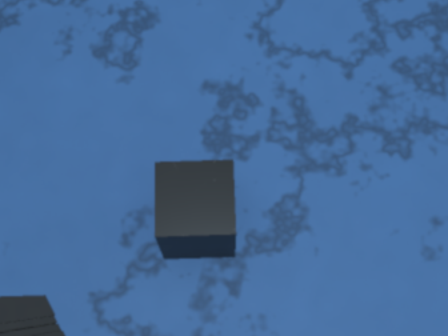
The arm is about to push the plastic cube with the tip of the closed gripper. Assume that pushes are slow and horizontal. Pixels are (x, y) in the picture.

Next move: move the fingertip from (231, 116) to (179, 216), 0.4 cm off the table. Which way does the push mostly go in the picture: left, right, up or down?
down

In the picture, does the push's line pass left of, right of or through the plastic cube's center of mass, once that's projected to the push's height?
Left of it

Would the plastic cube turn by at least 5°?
Yes.
